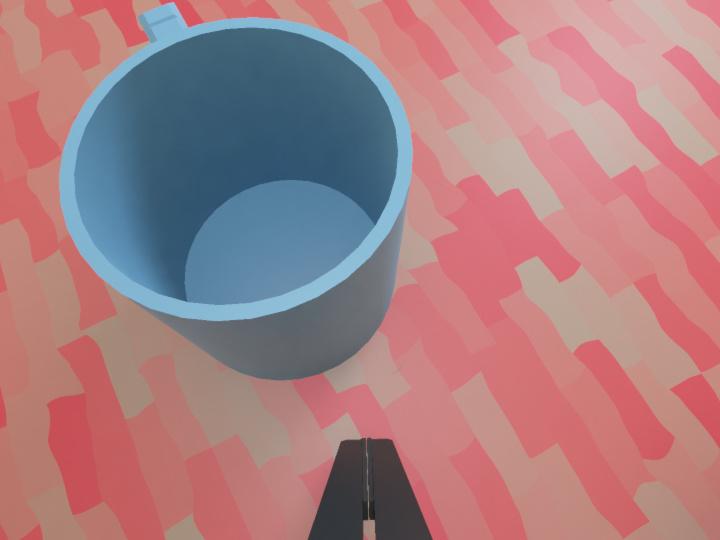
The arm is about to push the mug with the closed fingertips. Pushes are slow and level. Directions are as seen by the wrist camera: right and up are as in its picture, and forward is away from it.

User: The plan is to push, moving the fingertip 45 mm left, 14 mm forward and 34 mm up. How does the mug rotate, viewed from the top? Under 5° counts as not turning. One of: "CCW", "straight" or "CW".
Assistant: CW

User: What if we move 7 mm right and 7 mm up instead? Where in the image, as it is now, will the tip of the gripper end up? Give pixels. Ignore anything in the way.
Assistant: [387, 426]
